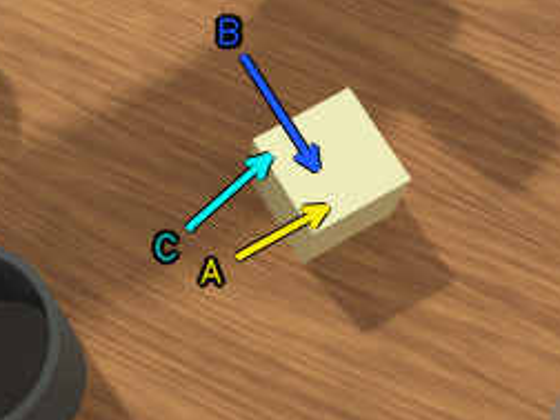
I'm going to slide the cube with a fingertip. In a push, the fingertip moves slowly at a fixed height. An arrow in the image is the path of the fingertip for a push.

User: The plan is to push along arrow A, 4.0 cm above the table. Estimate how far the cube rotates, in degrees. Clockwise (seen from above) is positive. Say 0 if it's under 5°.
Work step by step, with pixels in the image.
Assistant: The push goes from (239, 256) to (324, 208).
In the image, it goes mostly right.
The center of mass is at (325, 178). Projected to the push's height, it's at (329, 164).
The push's line passes below the center of mass.
Pushing right, below the center of mass, turns it counterclockwise.
Answer: -18
